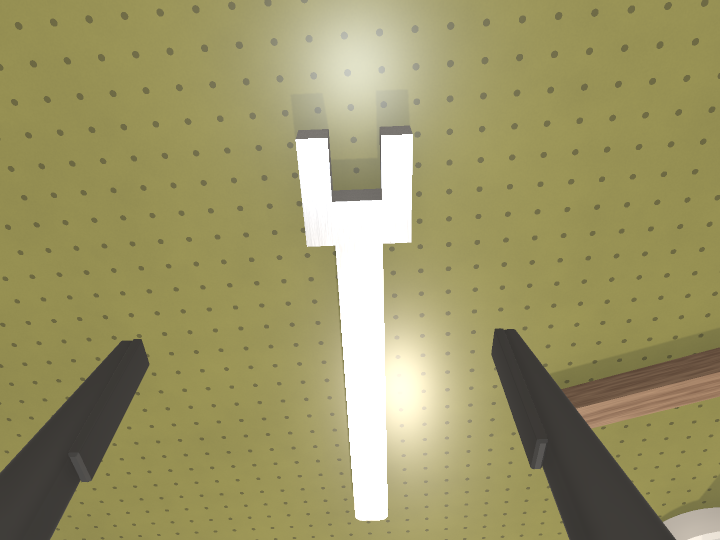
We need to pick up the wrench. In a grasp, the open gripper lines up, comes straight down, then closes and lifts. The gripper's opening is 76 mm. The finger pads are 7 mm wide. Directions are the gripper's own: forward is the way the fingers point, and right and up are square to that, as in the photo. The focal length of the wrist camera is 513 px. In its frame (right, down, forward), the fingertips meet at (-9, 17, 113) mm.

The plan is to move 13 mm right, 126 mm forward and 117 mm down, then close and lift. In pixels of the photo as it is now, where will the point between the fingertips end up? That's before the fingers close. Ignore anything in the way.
(370, 361)

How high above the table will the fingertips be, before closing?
6 mm

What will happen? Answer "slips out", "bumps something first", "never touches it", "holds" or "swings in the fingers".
holds

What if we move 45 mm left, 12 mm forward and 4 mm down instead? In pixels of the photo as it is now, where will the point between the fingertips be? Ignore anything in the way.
(138, 330)

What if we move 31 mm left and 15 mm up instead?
(162, 291)
